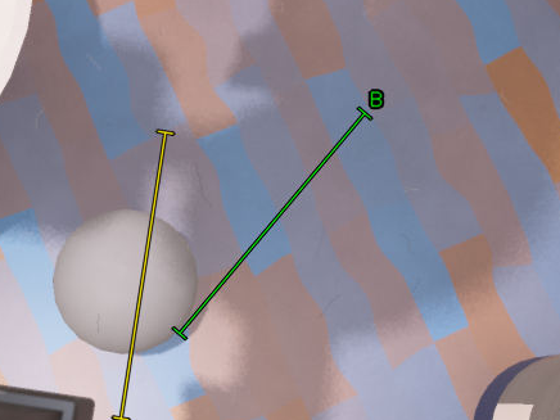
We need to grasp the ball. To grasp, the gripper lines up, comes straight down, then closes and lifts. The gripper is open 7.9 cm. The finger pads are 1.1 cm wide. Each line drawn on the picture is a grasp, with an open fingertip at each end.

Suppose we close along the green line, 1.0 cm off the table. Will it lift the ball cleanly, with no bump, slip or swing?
No.
